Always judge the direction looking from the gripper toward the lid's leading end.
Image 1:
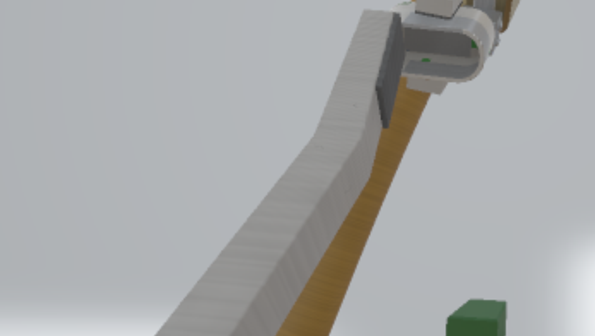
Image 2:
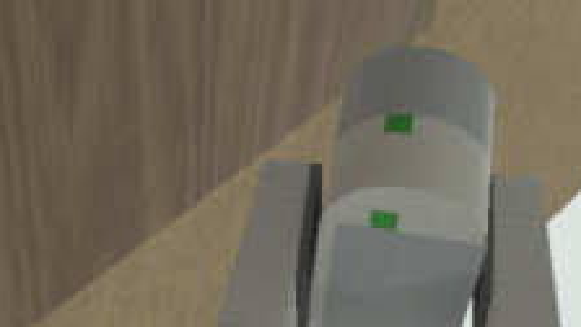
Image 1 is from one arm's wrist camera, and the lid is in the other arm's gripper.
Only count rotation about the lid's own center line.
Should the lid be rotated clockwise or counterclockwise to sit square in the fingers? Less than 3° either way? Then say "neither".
counterclockwise

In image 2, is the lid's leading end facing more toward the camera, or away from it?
away

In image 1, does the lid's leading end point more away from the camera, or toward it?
toward
